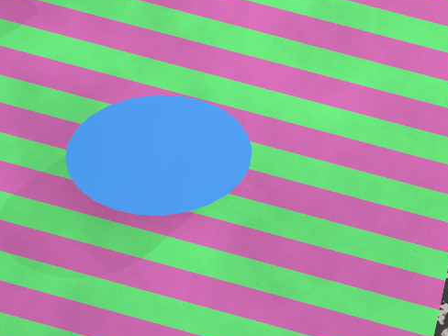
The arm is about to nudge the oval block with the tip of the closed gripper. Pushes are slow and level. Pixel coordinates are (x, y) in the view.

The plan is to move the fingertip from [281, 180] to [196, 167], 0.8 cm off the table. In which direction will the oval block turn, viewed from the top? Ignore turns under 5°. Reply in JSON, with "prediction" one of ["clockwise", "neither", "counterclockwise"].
{"prediction": "neither"}
